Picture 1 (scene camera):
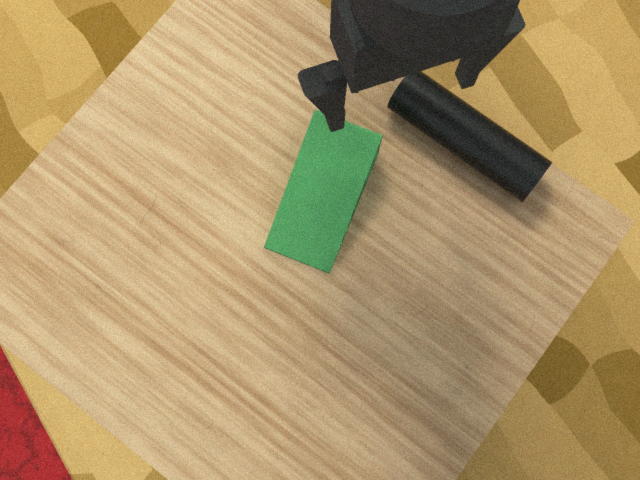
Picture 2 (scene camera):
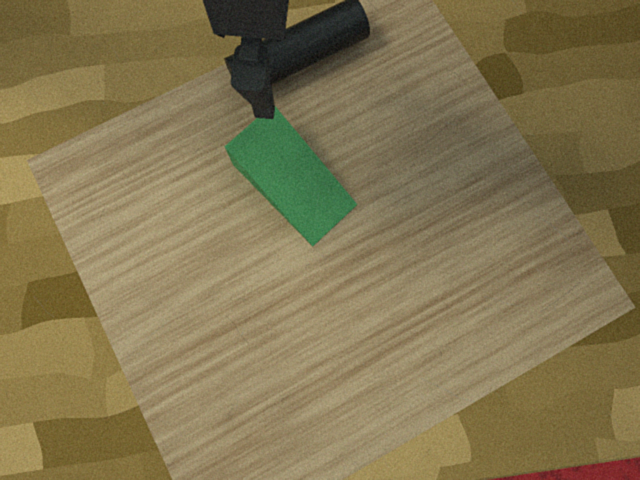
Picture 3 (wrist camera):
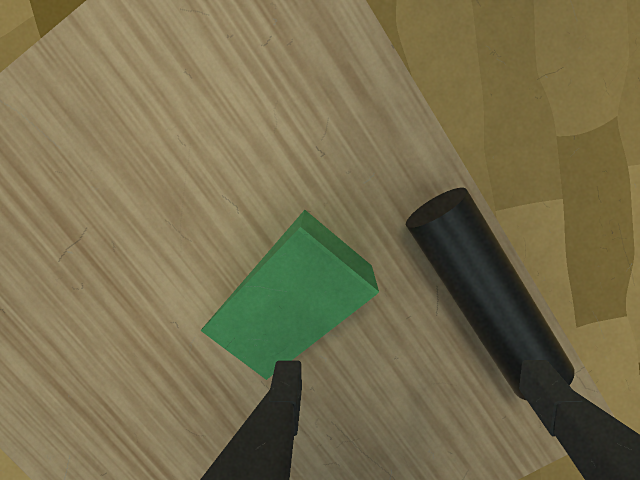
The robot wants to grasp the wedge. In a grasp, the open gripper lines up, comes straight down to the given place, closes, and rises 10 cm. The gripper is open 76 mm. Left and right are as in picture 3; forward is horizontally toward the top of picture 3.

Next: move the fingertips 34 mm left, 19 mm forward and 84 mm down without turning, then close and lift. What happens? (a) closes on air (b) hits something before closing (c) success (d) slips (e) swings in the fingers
d
